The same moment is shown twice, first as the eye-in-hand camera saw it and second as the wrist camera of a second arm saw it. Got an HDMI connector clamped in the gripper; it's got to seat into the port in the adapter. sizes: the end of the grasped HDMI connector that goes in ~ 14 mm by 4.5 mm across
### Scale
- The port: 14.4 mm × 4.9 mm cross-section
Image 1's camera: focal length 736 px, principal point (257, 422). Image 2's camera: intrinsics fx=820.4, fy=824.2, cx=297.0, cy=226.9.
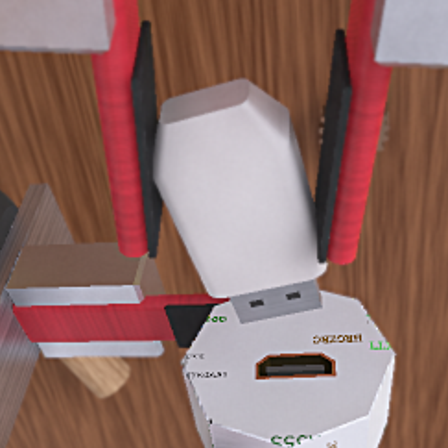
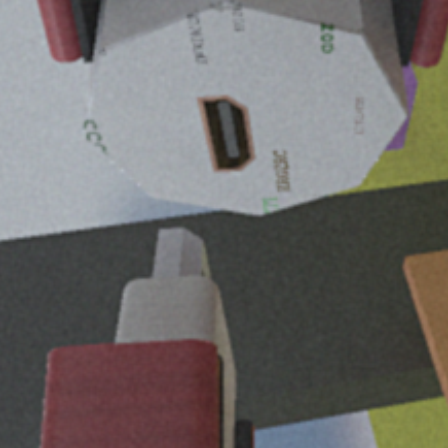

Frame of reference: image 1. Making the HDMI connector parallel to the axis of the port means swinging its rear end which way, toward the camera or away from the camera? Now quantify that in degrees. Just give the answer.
0°
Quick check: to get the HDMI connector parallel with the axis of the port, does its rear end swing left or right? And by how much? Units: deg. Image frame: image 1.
Right, 12°
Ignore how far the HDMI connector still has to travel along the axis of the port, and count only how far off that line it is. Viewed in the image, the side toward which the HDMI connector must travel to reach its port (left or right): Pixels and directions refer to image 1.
Right
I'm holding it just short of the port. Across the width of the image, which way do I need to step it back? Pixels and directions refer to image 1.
To the right.
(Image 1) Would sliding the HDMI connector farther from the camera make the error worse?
No
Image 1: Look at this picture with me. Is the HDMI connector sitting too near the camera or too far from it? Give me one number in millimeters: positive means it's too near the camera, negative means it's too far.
+4.1 mm
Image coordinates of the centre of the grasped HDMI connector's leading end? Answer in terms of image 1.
(281, 307)
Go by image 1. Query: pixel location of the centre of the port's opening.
(295, 365)
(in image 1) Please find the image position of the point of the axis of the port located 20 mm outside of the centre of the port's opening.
(291, 291)
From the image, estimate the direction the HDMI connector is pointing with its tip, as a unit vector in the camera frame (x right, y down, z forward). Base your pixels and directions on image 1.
[0.28, 0.55, 0.79]
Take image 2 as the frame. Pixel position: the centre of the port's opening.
(228, 135)
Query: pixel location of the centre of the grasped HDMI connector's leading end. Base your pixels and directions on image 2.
(189, 269)
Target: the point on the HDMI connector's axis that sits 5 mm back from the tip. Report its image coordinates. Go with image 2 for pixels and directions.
(186, 303)
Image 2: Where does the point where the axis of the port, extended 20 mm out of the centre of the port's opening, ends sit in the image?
(227, 269)
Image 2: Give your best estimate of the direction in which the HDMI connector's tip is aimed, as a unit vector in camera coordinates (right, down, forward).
[-0.02, -0.72, 0.70]
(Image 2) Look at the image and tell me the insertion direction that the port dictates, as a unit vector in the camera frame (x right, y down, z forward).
[-0.04, -0.84, 0.53]
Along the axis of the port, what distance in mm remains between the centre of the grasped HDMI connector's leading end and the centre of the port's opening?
20.6 mm
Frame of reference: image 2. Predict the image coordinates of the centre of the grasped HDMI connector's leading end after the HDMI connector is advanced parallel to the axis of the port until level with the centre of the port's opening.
(195, 128)
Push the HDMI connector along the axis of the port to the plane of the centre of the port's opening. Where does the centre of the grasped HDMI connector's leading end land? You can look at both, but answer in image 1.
(286, 382)
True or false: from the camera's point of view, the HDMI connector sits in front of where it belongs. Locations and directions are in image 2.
True
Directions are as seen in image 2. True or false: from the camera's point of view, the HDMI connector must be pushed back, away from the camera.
True
